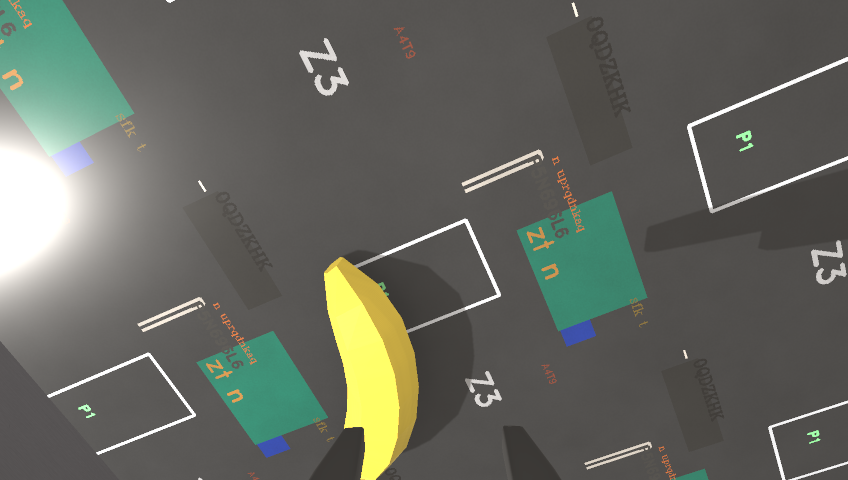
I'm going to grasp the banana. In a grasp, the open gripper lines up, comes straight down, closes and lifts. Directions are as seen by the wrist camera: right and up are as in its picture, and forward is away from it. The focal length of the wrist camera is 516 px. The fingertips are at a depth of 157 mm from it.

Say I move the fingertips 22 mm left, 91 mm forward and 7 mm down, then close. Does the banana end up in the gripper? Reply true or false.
true

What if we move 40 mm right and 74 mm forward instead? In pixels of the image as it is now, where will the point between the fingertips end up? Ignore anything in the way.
[519, 374]

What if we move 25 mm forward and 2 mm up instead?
[432, 404]

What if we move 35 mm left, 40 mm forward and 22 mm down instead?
[339, 455]
